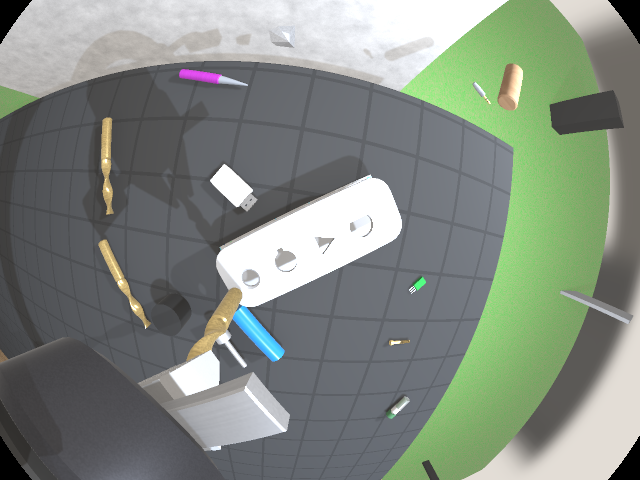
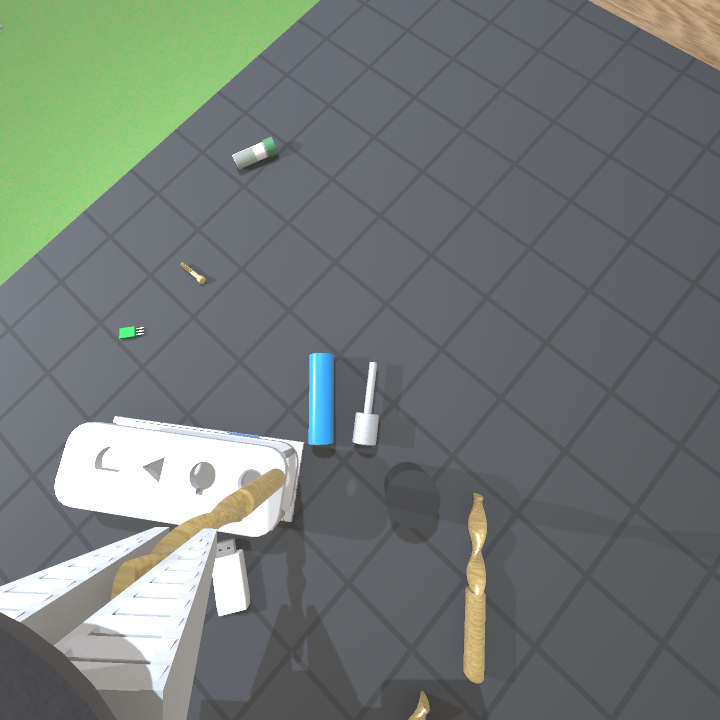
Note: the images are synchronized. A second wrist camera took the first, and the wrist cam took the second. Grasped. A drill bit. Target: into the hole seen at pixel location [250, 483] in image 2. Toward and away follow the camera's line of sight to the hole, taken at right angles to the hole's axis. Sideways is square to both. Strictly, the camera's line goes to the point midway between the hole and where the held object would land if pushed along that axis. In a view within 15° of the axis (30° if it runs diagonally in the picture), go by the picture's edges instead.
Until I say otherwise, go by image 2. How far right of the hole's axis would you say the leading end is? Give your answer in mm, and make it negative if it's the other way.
17.0
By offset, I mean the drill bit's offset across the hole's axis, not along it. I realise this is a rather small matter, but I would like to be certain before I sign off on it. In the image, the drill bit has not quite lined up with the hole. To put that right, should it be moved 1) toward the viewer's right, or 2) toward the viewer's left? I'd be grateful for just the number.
2
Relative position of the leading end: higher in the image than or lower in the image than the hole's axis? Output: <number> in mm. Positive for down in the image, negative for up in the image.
-3.6
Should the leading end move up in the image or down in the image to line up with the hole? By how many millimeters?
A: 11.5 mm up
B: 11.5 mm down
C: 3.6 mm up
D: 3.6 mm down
D
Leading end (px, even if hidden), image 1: (235, 294)
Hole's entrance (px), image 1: (249, 279)
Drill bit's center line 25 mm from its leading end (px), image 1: (227, 307)
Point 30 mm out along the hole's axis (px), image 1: (242, 293)
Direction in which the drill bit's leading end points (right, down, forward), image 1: [-0.11, -0.17, 0.98]
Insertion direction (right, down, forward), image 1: [-0.11, -0.17, 0.98]
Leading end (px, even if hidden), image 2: (276, 478)
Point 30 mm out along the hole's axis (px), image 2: (226, 498)
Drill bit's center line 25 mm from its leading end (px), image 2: (260, 489)
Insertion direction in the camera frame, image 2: [0.04, 0.17, 0.98]
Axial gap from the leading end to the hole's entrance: 2.2 mm
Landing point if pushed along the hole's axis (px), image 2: (277, 477)
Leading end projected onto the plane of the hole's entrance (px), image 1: (236, 293)
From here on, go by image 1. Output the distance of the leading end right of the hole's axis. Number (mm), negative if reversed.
-4.0
